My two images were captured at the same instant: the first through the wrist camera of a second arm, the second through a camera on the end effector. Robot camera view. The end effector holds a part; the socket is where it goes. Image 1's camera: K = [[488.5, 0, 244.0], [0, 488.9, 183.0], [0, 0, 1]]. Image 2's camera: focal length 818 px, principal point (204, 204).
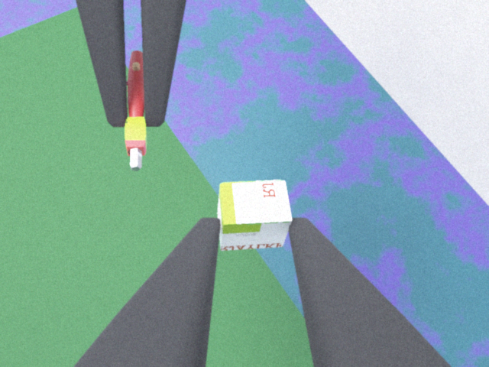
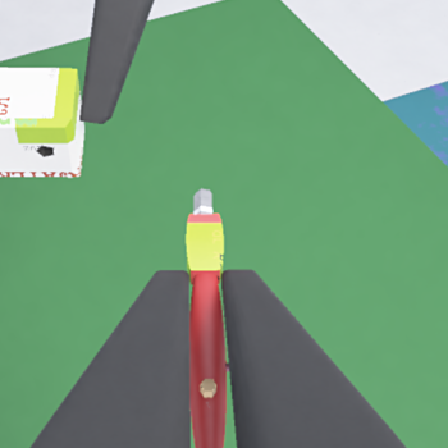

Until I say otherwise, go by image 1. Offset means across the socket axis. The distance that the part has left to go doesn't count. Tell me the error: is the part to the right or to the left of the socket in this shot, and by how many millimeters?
To the left, 34 millimeters
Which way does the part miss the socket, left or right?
left
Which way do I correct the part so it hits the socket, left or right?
right
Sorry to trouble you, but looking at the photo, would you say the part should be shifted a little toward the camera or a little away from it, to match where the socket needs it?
away
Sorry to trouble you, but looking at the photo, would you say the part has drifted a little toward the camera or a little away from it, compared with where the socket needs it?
toward
